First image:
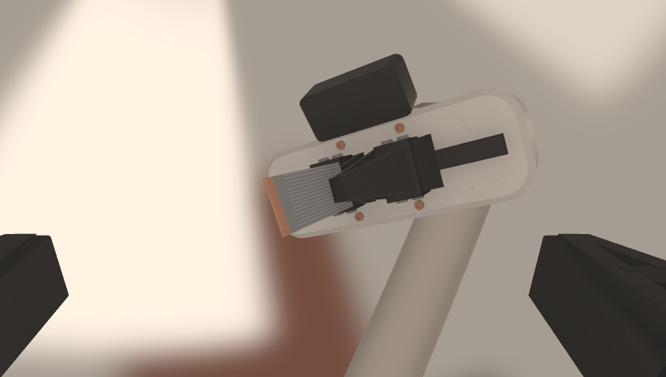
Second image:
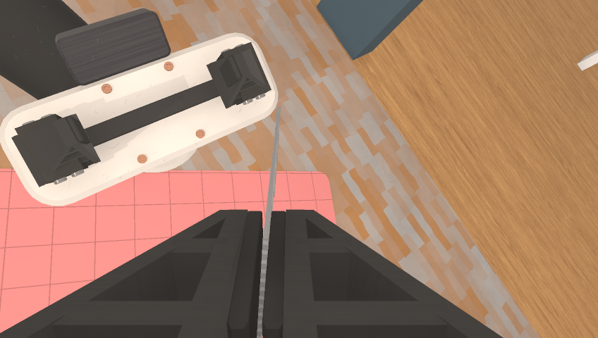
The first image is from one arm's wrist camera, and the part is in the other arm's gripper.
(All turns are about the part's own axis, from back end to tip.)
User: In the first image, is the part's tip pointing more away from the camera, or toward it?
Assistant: Toward

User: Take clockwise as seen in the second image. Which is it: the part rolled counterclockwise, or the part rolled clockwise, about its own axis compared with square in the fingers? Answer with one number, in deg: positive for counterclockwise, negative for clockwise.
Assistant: -4.6
